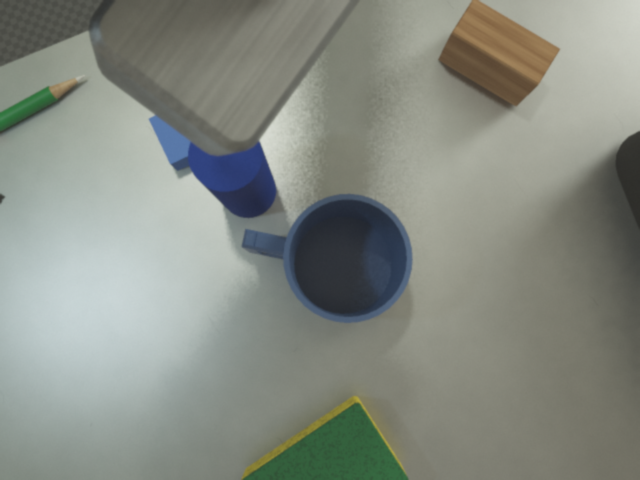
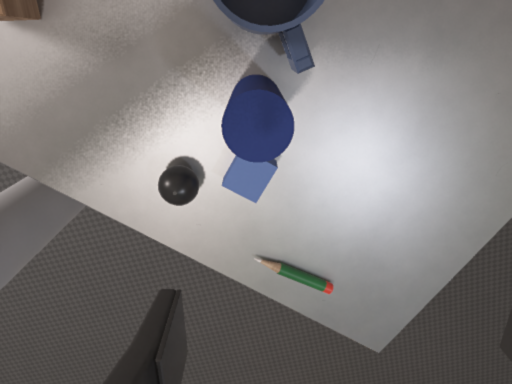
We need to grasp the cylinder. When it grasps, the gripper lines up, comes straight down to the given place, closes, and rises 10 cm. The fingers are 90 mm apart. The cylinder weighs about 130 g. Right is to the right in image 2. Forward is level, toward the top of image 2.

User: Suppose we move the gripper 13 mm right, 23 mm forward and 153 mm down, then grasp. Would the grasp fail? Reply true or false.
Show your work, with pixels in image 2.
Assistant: Open fingertips: (243, 123) and (383, 122)
Their height above the table: 80 mm
Way in: a finger hits the cylinder at (241, 150).
Answer: true

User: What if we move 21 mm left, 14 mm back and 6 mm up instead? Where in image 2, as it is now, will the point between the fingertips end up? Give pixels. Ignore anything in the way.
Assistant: (270, 374)

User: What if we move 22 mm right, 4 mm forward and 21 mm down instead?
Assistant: (398, 264)

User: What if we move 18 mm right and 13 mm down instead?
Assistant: (395, 289)

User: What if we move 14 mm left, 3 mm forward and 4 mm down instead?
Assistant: (294, 301)

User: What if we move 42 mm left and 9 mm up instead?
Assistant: (191, 345)

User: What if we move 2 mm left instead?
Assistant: (338, 318)

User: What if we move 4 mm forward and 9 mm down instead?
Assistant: (340, 286)
